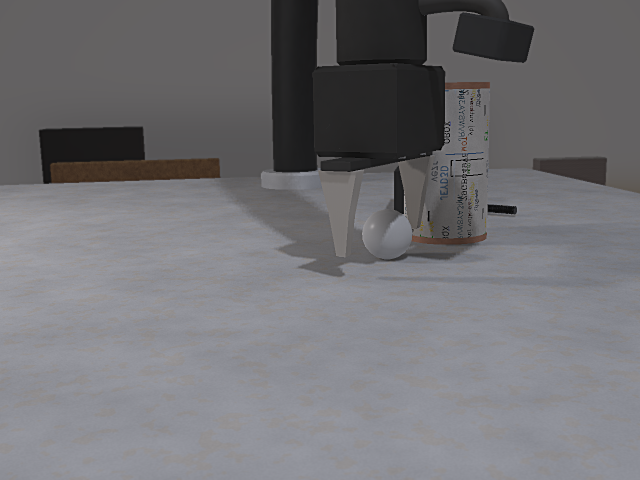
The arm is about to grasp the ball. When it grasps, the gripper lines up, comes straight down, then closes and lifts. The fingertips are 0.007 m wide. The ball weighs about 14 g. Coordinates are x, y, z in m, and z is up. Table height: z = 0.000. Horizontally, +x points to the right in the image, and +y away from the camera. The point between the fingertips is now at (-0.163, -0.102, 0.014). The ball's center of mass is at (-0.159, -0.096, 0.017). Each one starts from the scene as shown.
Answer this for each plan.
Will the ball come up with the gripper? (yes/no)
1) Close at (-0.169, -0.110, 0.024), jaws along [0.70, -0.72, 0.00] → no
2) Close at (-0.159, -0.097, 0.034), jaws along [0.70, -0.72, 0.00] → no
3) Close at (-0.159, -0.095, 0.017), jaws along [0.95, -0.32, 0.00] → yes
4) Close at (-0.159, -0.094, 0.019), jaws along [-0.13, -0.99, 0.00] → yes
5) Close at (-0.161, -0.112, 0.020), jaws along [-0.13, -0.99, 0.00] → yes
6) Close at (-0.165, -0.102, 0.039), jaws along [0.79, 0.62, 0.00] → no
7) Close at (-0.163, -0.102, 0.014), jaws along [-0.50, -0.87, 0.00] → yes
